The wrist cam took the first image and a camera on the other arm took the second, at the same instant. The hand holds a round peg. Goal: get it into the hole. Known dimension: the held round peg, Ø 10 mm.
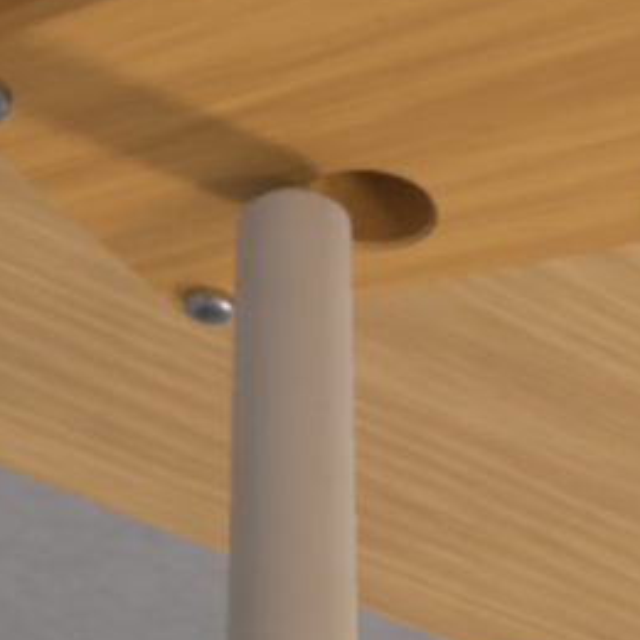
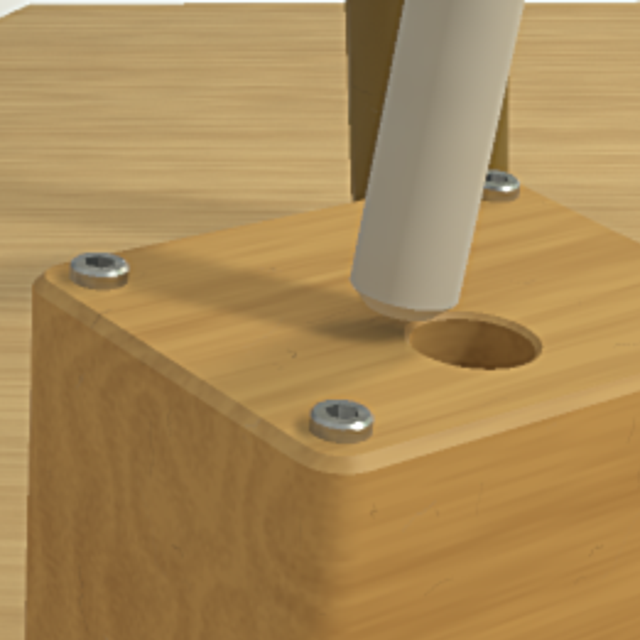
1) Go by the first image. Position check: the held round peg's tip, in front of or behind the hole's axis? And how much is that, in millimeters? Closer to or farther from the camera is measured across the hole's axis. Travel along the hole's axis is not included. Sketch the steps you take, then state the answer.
The first image: tip at x=292, y=210, hole at x=367, y=212
The second image: tip at x=400, y=307, hole at x=473, y=339
Let g be the gap along the axis, d the offset away from the first image's camera, and s the offset to the right in the first image
s ≈ -6.6 mm
In the first image it looks 0.5 mm out along the axis: 0.83 g + 0.55 d + 0.02 s = 0.5
In the second image it looks 2.1 mm out along the axis: 0.92 g - 0.39 d + 0.09 s = 2.1
Solving: g = 2.1 mm, d = -2.0 mm
Answer: in front, 2.0 mm

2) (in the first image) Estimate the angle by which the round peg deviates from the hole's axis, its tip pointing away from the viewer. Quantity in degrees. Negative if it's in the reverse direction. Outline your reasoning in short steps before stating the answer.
If it were straight, the round peg would be seen about 57° from end-on
It's seen about 54° from end-on
Its tail end leans 57 - 54 = 3° toward the viewer, so its tip points away from the viewer
Answer: 3

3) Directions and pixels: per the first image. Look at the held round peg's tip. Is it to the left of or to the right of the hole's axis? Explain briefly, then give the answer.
Tip at x=292, y=210, hole at x=367, y=212
Gap along the axis ≈ 2.0 mm
Pushed straight in, it lands at x=295, y=190
Its miss has a component of 74.5 px to the left
Scale that way ≈ 11.29 px/mm
Offset = 74.5 / 11.29 = 6.6 mm
Answer: left
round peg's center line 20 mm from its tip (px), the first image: x=292, y=412
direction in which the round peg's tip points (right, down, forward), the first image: [0.00, -0.92, 0.38]
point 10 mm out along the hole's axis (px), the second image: x=486, y=235
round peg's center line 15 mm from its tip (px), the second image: x=434, y=146
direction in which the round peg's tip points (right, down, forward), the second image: [-0.20, 0.87, 0.45]
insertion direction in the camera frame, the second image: [-0.11, 0.85, 0.52]
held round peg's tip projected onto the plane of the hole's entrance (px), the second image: x=398, y=327

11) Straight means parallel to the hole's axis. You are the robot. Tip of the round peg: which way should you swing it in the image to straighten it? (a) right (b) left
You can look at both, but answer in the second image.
a

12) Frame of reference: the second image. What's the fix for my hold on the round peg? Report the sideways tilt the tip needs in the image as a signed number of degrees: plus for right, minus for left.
5°

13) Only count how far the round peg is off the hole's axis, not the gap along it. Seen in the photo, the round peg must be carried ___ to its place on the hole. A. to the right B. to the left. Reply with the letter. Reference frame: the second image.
A

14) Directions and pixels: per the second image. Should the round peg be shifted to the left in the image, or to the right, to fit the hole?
It should be shifted to the right.
